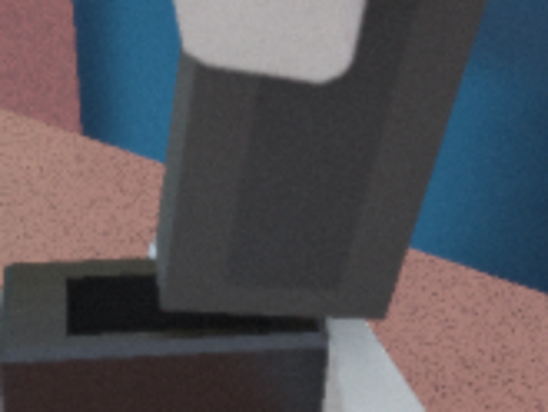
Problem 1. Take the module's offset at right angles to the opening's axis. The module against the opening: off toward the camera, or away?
toward the camera
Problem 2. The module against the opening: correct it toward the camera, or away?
away
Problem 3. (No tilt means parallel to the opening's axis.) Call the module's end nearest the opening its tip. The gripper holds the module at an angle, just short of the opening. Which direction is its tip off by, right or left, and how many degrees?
Left, 7 degrees
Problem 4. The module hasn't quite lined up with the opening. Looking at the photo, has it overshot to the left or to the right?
It has overshot to the right.
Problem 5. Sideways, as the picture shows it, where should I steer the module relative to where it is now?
Further left
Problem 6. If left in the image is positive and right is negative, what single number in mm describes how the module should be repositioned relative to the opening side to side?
+13.1 mm
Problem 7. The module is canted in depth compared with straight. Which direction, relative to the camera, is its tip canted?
Away from the camera
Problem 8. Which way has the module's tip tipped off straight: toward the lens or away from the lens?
Away from the lens, by 7°.
